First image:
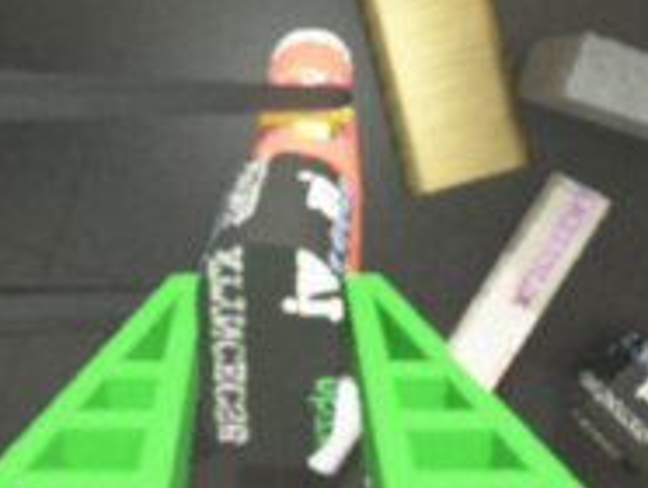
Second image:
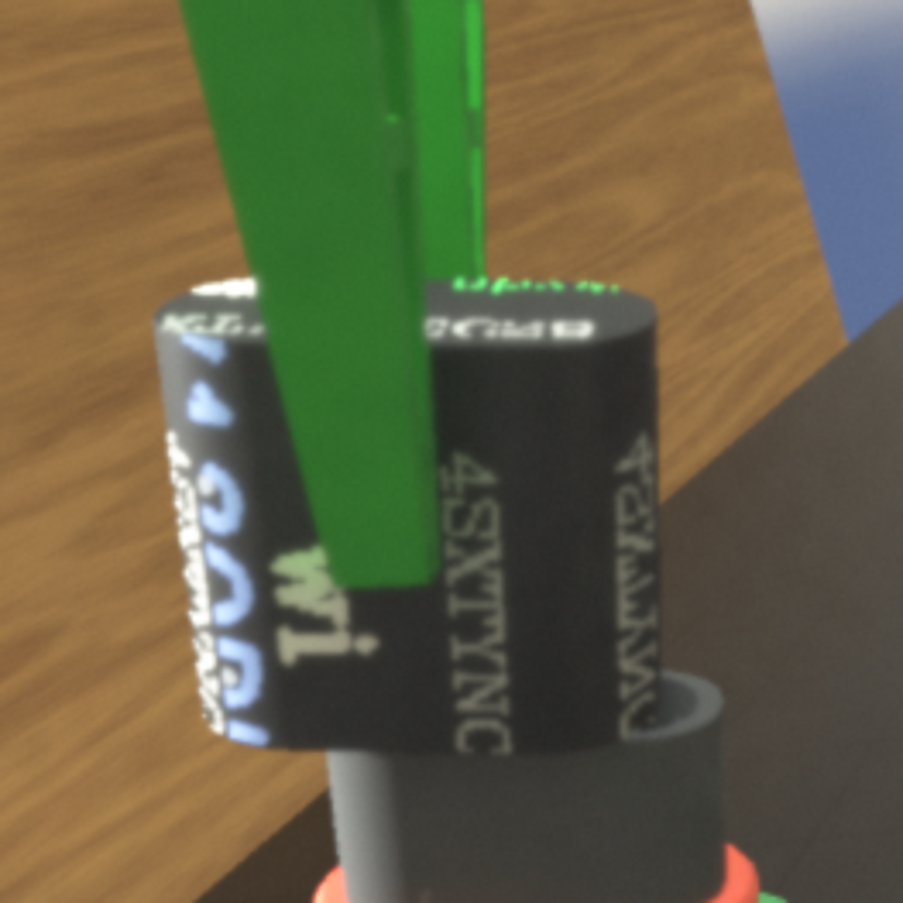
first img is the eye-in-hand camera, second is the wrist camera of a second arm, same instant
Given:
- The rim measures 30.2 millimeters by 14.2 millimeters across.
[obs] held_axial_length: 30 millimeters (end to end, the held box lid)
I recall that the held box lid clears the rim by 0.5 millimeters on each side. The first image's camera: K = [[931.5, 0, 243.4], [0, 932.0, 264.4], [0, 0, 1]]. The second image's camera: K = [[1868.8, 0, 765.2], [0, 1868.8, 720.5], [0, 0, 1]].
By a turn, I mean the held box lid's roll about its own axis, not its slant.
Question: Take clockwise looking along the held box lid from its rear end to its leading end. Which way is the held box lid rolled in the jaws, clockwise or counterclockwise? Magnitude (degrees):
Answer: Counterclockwise, 0.2°
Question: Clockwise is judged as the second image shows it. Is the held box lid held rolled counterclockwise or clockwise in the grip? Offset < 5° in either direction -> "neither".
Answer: neither
